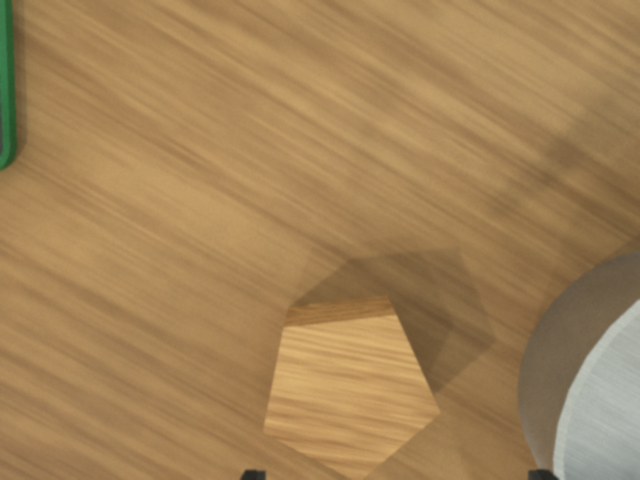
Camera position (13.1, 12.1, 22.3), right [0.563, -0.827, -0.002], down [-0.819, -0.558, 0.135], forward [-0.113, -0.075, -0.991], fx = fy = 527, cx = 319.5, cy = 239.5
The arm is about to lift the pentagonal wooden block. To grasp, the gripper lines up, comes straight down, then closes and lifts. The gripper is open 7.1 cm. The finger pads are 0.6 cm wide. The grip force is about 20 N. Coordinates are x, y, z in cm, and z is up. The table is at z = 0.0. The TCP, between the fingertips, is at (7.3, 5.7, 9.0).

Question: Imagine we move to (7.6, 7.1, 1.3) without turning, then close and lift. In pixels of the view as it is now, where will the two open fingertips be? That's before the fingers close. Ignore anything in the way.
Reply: (260, 347) and (432, 346)

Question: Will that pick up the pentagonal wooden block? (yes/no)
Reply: yes

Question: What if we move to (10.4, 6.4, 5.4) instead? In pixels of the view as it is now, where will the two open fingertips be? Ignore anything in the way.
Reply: (310, 332) and (524, 332)

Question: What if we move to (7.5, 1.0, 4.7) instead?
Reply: (389, 473) and (587, 473)

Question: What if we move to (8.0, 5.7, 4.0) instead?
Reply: (291, 385) and (486, 384)

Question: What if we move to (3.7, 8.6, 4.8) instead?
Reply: (153, 444) and (354, 444)
